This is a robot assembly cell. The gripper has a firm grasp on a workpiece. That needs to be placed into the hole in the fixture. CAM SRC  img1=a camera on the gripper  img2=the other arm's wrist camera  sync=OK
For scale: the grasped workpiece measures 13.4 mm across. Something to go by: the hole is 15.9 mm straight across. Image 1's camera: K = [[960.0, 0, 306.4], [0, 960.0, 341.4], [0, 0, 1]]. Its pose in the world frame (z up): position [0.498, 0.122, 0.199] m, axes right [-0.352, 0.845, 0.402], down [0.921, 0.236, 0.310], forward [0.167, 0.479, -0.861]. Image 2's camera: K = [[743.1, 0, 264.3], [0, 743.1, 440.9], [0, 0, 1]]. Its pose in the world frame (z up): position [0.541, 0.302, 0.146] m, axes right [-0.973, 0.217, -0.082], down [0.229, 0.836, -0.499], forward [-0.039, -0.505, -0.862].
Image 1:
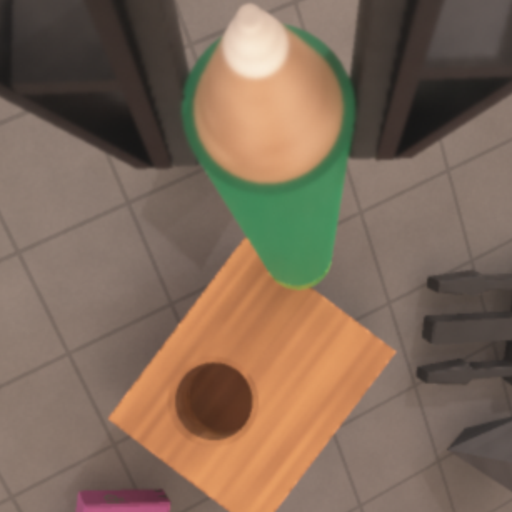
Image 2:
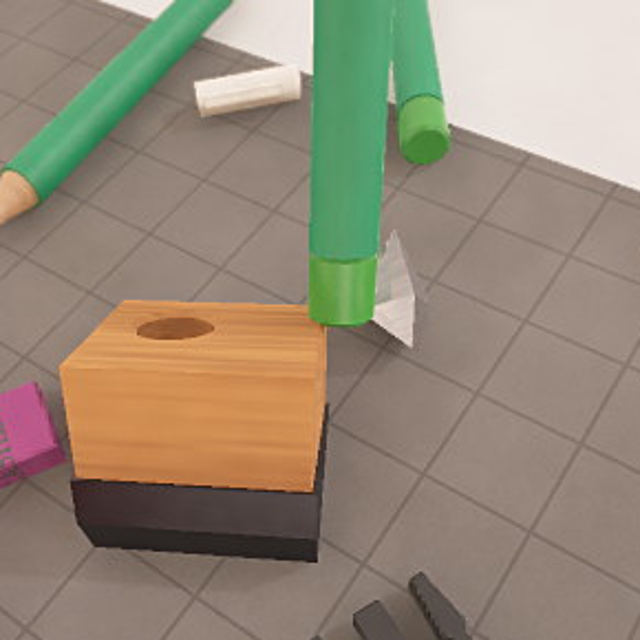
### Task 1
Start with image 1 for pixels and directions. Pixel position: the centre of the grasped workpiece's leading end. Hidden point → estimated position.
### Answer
(298,256)
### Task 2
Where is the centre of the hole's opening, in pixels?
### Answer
(213,401)
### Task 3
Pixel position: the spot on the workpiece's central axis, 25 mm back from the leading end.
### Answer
(295,242)
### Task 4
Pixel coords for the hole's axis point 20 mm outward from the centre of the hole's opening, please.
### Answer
(200,407)
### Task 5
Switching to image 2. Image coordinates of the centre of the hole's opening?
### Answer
(174,324)
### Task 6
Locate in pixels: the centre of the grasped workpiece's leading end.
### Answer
(340,318)
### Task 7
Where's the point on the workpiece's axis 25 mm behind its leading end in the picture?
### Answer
(345,190)
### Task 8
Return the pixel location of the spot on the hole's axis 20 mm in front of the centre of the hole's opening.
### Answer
(167,224)
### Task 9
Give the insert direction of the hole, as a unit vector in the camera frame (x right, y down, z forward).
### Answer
[0.01, 0.88, 0.48]
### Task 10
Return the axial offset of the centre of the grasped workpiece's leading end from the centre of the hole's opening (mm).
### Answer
1.0
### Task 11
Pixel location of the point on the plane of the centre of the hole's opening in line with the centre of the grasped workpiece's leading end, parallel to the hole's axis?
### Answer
(340,323)
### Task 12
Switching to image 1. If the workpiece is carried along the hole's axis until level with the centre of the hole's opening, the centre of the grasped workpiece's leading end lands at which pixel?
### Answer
(298,257)
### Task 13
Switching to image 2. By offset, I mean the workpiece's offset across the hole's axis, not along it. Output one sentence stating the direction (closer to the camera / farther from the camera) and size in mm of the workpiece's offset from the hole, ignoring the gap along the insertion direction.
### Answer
The workpiece is 1.2 mm closer to the camera.
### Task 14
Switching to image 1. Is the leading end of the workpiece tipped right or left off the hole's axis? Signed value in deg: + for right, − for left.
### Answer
0
